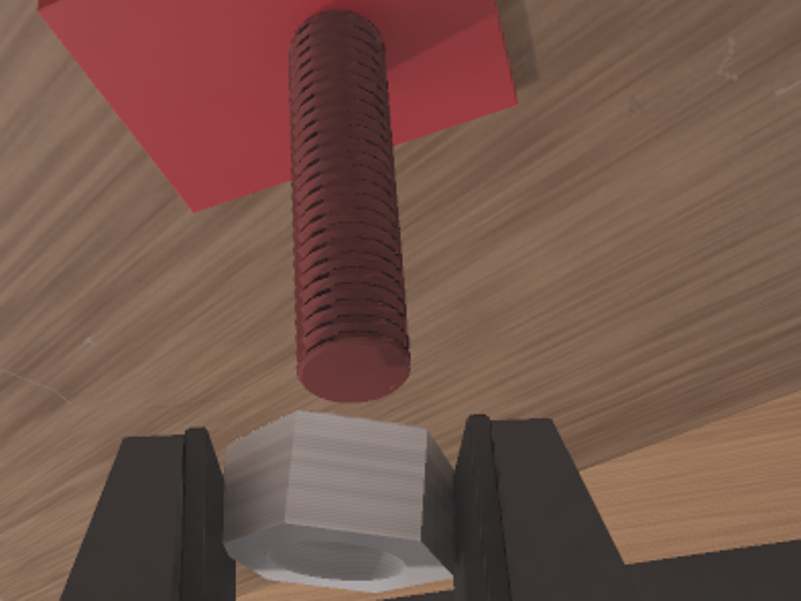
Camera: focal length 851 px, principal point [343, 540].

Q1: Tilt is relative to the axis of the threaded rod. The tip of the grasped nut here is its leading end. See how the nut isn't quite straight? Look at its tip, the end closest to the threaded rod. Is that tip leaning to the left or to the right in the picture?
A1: Right

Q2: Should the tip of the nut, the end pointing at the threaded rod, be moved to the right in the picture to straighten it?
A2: No
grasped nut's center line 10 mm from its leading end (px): [335, 560]
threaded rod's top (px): [354, 375]
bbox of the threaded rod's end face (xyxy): [298, 343, 410, 404]
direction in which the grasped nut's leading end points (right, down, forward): [0.09, -0.95, 0.29]
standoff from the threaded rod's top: 11.0 mm
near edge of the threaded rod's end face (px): [353, 343]
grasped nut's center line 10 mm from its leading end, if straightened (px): [350, 557]
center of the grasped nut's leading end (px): [345, 458]
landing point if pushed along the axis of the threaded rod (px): [340, 359]

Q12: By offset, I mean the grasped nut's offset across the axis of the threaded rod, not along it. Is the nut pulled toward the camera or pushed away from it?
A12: pulled

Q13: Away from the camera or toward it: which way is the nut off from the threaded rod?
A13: toward

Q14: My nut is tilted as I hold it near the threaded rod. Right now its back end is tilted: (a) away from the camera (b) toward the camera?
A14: a

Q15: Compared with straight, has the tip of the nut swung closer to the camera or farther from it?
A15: closer
